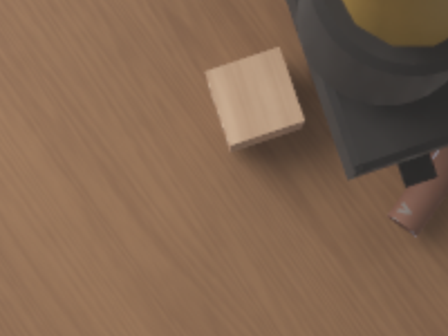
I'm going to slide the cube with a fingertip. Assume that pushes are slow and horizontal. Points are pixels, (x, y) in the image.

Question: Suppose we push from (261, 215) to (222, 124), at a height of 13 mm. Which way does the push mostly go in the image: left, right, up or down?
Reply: up

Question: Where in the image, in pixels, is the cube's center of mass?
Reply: (254, 101)

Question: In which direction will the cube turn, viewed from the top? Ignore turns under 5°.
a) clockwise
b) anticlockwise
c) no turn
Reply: a
